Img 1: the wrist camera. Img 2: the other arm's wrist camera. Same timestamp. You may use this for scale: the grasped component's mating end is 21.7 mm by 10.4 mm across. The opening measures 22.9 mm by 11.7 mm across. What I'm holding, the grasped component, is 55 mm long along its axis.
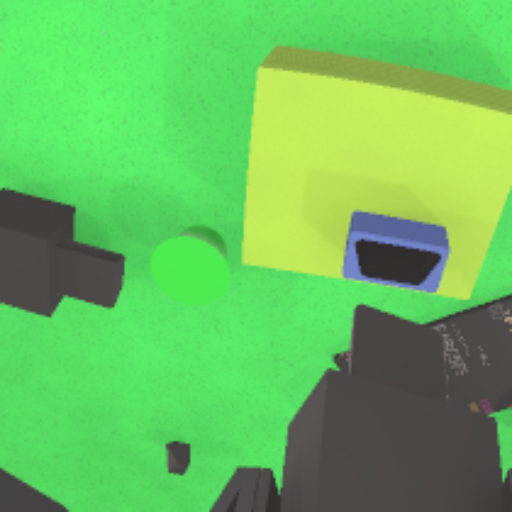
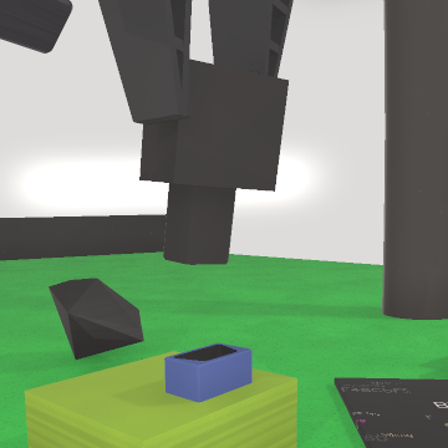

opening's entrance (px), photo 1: (395, 263)
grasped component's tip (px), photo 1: (391, 331)
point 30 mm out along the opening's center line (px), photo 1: (396, 339)
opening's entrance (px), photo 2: (209, 353)
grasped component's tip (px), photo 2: (199, 261)
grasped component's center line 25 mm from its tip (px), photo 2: (207, 180)
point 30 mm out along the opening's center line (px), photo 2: (207, 260)
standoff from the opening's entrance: 29.5 mm
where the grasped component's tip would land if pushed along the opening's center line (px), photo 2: (201, 353)
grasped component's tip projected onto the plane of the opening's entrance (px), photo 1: (391, 257)
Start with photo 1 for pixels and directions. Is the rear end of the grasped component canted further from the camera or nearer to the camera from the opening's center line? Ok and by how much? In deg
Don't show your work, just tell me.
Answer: 8° further
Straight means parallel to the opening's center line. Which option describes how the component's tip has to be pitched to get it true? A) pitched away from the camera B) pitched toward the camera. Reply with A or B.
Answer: A
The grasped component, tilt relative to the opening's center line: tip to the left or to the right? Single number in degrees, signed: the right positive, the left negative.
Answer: 1
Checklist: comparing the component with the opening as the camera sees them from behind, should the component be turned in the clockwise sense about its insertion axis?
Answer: No
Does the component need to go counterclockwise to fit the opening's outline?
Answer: Yes
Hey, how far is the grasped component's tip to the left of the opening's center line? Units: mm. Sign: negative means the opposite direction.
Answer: 0.9
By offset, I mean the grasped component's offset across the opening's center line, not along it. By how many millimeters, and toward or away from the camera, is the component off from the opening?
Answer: 2.2 mm toward the camera.
